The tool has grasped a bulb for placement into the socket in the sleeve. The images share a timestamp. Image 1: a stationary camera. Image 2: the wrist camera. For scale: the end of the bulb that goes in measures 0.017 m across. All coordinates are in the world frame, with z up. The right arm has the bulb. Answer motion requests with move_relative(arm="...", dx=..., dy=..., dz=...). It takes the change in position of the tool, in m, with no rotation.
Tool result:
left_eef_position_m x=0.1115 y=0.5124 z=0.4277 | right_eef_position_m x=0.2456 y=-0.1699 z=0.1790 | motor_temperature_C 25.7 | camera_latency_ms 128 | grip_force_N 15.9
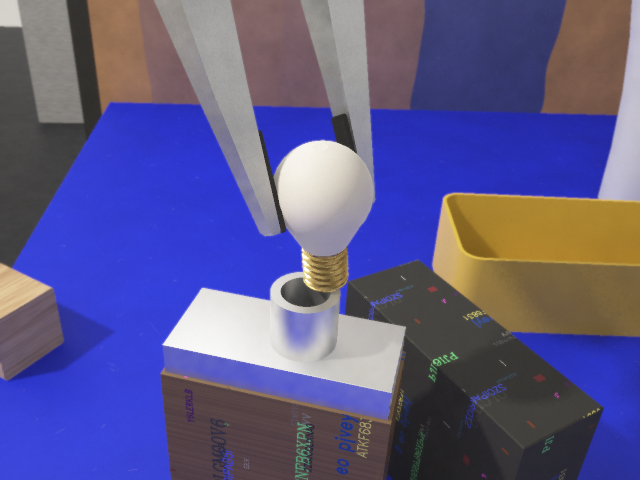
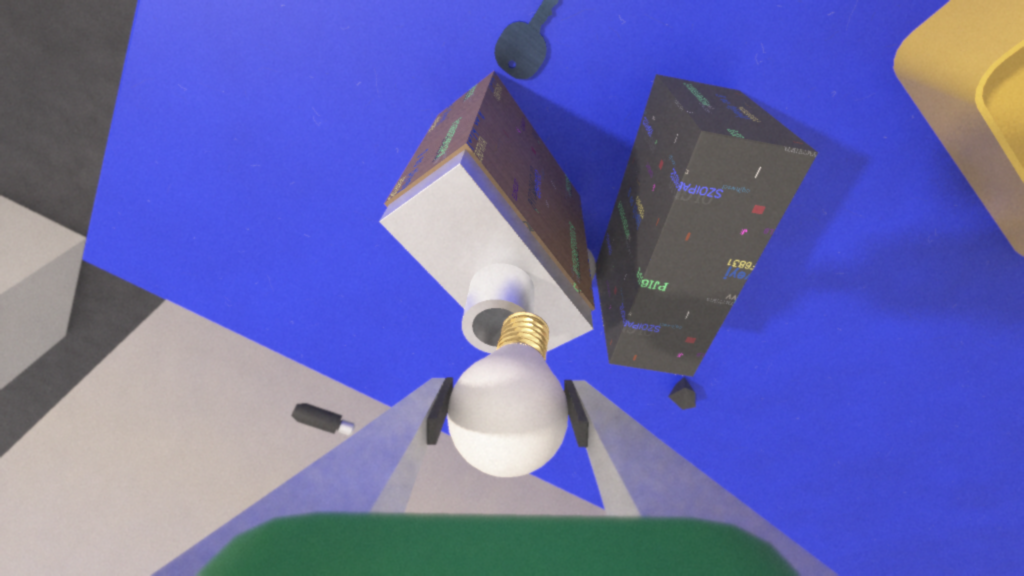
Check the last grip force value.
15.9 N
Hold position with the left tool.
move_relative(arm="left", dx=0.0000, dy=0.0000, dz=0.0000)
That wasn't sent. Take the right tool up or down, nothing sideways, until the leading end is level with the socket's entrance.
move_relative(arm="right", dx=0.0000, dy=0.0000, dz=-0.0010)
